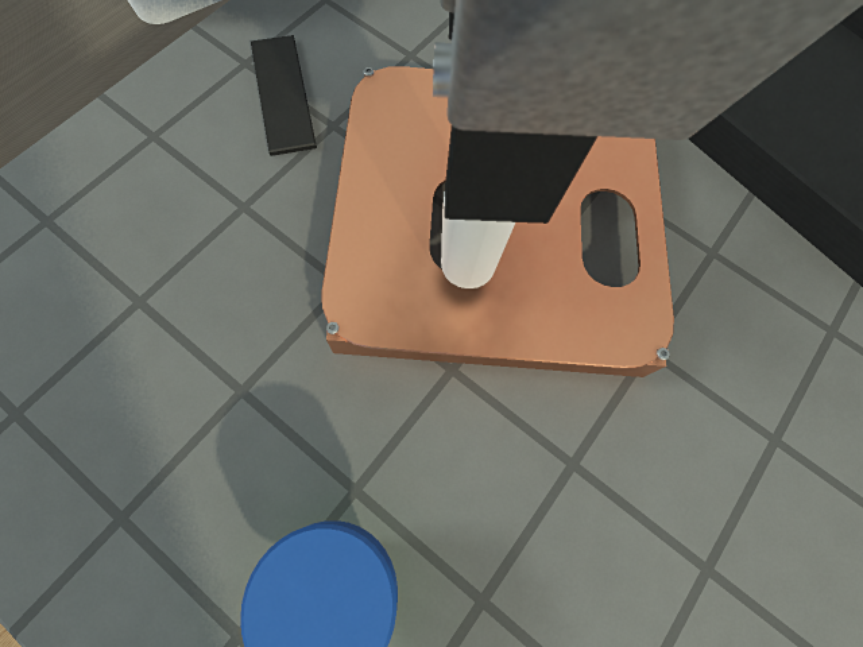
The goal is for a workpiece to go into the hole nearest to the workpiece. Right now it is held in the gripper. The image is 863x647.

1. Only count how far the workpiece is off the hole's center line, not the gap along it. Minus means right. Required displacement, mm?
3.7 mm
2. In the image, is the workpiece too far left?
No
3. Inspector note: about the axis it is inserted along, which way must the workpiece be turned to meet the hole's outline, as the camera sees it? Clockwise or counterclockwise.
clockwise
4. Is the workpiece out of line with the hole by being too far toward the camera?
Yes
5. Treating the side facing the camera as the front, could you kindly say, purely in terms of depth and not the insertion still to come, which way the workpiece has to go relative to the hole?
Toward the back
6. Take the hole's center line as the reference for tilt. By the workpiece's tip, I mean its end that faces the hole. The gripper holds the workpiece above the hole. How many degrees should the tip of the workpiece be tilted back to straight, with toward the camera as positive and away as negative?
+3°
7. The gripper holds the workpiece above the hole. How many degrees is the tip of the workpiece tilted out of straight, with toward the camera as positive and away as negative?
-3°
